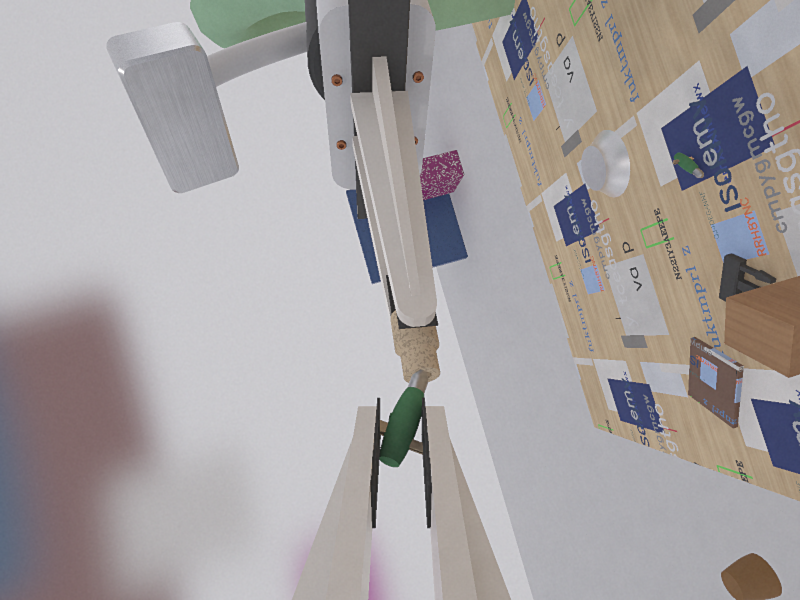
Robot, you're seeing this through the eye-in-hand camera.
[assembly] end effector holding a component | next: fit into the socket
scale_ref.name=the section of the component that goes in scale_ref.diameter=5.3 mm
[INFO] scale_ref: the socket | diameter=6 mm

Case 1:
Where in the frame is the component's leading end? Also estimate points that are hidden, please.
[422, 372]
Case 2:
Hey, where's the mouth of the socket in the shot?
[422, 375]
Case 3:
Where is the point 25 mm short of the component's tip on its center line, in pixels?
[394, 448]
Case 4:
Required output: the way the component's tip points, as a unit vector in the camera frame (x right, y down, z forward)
[0.33, -0.72, 0.61]
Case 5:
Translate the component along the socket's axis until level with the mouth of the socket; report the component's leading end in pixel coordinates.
[421, 365]
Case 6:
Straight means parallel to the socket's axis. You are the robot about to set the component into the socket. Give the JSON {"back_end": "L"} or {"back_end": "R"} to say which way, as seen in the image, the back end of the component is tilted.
{"back_end": "L"}
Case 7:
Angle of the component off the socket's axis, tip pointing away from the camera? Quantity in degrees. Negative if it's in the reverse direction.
10
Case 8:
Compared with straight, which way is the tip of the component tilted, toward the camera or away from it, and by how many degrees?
Away from the camera, 10°
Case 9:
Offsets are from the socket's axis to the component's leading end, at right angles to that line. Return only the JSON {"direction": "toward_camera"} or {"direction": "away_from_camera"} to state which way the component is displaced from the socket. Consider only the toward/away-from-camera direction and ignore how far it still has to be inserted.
{"direction": "toward_camera"}
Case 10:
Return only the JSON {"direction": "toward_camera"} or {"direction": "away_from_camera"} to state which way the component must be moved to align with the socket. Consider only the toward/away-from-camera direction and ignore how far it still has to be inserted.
{"direction": "away_from_camera"}
